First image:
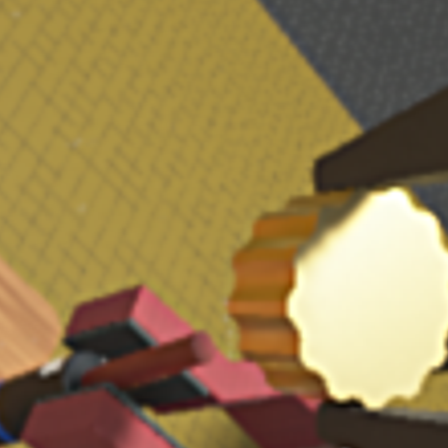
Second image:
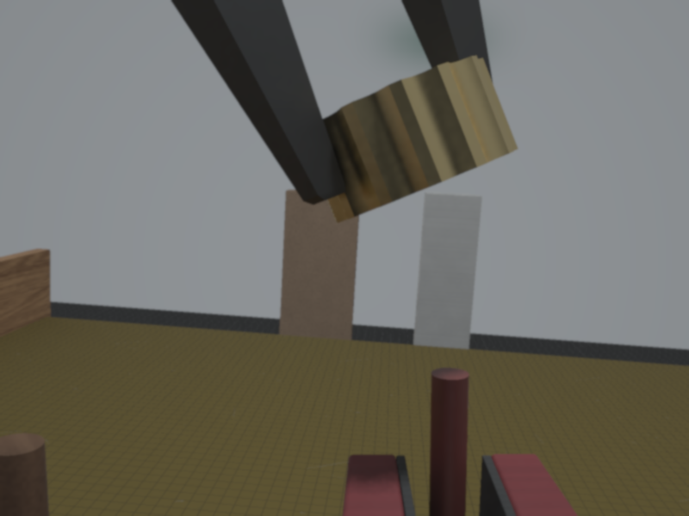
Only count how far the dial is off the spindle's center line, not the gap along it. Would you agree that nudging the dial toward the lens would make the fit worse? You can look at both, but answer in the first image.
Yes
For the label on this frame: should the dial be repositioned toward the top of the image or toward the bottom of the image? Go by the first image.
Bottom
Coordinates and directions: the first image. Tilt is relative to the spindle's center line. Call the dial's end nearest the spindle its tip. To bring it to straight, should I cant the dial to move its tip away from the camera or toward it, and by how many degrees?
Tip toward the camera, 19°
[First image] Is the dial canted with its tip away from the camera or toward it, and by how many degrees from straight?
Tip away from the camera, 19°
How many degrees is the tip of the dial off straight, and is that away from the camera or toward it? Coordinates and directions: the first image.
19°, away from the camera
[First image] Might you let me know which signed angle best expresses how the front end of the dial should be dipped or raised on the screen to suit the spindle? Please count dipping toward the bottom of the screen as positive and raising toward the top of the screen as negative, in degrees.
+12°
